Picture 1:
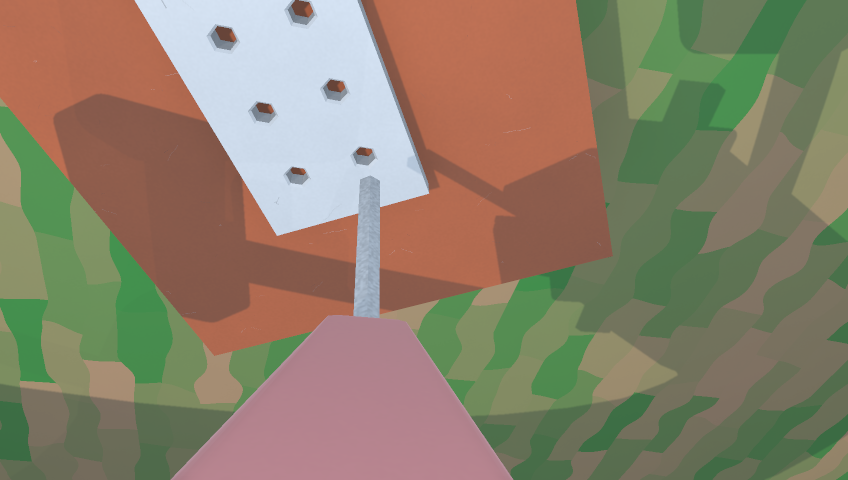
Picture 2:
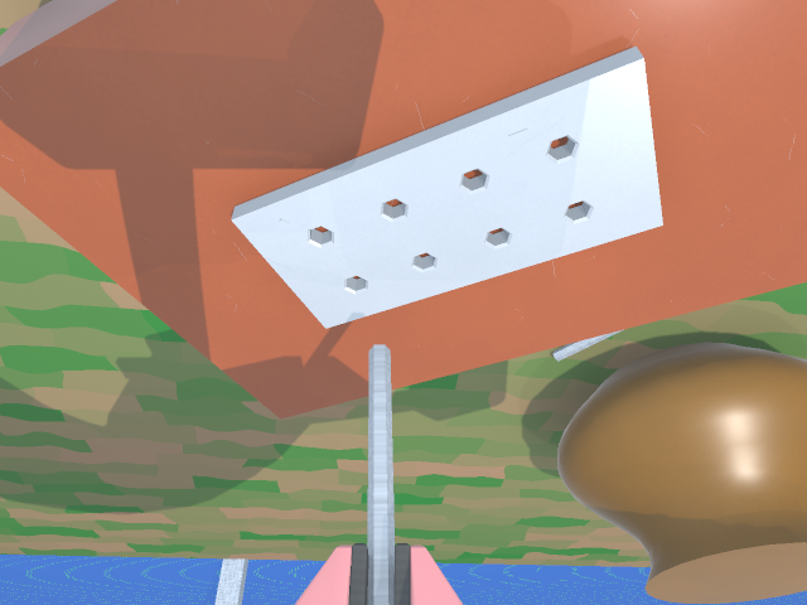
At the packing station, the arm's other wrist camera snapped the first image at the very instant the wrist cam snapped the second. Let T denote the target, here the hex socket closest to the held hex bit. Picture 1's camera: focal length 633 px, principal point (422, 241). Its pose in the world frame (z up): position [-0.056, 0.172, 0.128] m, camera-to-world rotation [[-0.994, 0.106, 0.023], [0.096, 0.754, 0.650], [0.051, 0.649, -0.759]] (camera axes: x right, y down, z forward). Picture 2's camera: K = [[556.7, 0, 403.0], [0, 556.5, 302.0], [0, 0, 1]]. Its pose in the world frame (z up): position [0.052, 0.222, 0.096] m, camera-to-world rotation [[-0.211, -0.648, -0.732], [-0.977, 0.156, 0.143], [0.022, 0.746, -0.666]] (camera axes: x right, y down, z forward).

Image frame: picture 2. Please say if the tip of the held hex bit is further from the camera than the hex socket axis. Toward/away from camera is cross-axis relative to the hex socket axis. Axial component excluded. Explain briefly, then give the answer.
Picture 2: leading end at (379, 349), hex socket at (356, 285)
Picture 1: leading end at (369, 184), hex socket at (364, 157)
Let g be the gap along the axis, d the offset away from picture 2's camera, and s the offset to the right in picture 2
s ≈ 5.8 mm
In picture 2 it looks 13.8 mm out along the axis: 0.73 g + 0.69 d - 0.02 s = 13.8
In picture 1 it looks 1.3 mm across the axis (right is positive): 1.0 d + 0.09 s = 1.3
Solving: g = 18.3 mm, d = 0.8 mm
Final answer: Yes
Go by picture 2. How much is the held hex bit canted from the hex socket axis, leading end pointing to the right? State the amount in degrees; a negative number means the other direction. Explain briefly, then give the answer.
Leading end at (379, 349)
30 mm back along its center line: (380, 480)
If it were straight, that would be at (378, 481)
The difference has a component of 2.0 px to the right
At about 5.48 px/mm, that's 2.0 / 5.48 = 0.4 mm
Its back end leans asin(0.4 / 30) = 1° that way, so its leading end points to the left
Final answer: -1
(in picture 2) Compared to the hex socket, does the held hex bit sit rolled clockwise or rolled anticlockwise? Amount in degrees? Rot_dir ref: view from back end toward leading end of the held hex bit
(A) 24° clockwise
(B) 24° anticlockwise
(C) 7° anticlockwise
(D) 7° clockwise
A
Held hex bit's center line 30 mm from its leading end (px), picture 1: (367, 286)
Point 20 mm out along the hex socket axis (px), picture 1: (362, 210)
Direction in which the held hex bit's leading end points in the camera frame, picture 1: [-0.05, -0.64, 0.77]
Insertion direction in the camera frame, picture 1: [-0.05, -0.65, 0.76]
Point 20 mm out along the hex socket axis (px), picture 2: (352, 352)
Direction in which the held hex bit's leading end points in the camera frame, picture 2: [-0.03, -0.74, 0.67]
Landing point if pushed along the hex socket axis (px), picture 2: (380, 288)
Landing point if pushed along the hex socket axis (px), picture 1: (370, 136)
